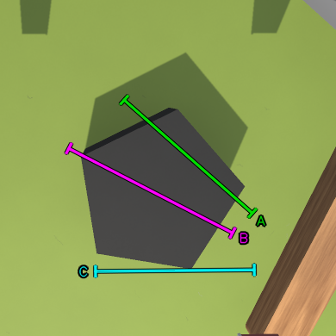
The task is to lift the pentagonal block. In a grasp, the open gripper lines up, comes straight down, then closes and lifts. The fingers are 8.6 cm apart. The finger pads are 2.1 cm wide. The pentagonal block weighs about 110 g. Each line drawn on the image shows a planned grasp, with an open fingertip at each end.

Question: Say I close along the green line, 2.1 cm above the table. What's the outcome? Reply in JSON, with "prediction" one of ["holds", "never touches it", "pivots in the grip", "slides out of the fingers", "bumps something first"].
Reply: {"prediction": "holds"}
